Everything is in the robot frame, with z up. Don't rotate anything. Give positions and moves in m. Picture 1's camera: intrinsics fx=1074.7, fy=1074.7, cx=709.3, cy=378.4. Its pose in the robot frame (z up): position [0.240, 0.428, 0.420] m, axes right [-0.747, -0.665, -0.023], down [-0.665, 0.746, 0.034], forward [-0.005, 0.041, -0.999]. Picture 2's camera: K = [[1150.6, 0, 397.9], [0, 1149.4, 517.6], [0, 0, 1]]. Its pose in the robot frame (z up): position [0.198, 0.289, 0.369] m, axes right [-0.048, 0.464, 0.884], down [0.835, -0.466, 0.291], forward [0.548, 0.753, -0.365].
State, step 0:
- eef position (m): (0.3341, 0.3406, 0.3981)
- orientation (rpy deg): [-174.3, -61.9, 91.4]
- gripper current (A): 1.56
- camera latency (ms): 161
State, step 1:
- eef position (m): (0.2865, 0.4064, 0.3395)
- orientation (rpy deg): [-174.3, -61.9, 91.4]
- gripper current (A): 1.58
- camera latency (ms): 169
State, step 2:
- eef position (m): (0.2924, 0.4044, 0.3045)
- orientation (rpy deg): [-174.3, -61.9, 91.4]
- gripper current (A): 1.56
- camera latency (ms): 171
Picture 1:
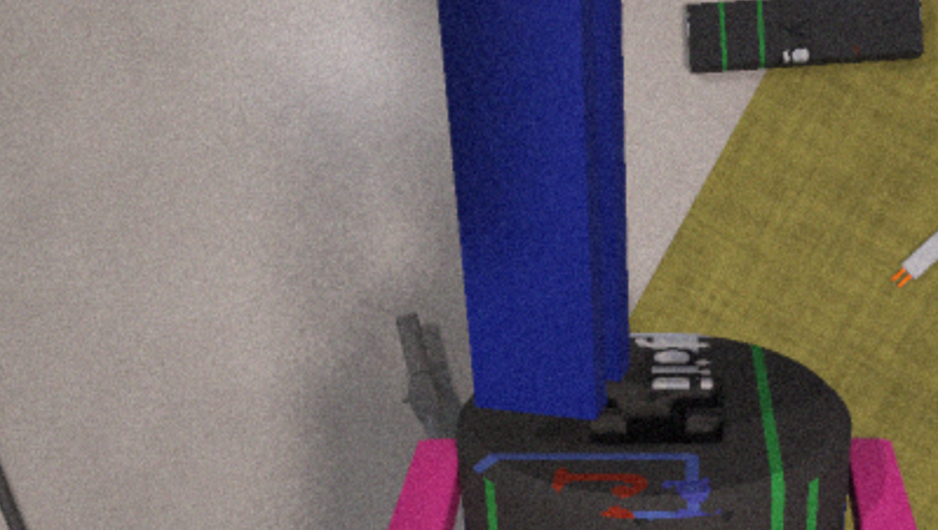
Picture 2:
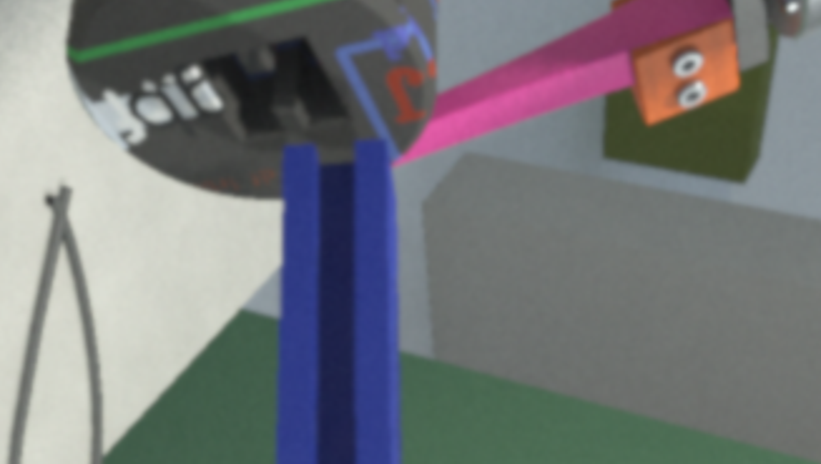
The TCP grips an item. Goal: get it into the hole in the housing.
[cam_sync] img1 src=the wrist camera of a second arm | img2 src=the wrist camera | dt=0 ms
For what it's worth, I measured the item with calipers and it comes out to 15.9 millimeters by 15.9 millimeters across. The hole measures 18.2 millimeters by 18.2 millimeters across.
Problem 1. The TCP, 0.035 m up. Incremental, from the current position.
(0.0000, 0.0000, 0.0350)
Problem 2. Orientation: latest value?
[-174.3, -61.9, 91.4]
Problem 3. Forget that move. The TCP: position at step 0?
(0.3341, 0.3406, 0.3981)
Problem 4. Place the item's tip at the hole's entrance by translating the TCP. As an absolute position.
(0.2803, 0.3991, 0.2950)
